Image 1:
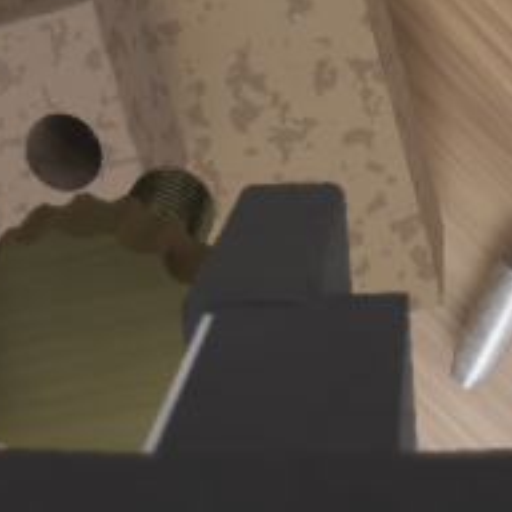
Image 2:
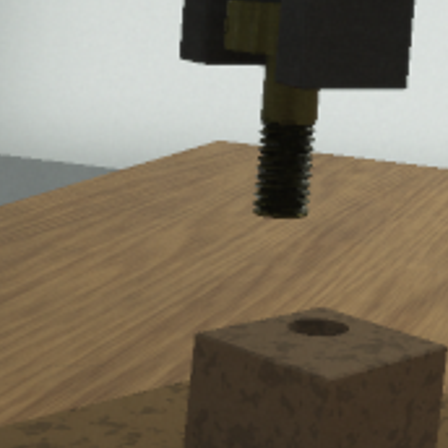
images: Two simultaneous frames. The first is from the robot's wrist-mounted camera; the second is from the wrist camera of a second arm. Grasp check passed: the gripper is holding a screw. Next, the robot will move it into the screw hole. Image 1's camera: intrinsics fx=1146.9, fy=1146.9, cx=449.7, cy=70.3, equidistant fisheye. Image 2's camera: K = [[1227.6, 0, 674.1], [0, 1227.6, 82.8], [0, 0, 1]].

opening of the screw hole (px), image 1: (63, 153)
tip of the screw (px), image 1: (172, 207)
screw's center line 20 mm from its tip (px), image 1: (140, 267)
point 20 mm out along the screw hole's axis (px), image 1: (18, 197)
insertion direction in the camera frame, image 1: [-0.01, -0.23, 0.97]
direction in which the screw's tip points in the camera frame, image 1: [-0.04, -0.23, 0.97]
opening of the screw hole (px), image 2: (318, 327)
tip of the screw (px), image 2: (280, 214)
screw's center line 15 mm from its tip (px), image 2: (286, 145)
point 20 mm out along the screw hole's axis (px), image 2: (328, 230)
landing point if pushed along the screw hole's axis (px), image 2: (271, 300)
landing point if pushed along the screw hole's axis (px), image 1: (200, 162)
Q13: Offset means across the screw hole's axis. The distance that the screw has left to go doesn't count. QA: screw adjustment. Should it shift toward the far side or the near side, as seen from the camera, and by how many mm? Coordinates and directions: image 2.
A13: Near side, 19 mm
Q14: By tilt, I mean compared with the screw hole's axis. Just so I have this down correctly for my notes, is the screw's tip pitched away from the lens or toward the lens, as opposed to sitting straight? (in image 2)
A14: Toward
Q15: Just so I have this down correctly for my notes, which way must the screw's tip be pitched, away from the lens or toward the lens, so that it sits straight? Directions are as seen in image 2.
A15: Away
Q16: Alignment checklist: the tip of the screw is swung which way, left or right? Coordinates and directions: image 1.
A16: left
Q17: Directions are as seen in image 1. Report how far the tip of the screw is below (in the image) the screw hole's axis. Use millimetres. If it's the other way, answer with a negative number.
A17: 1
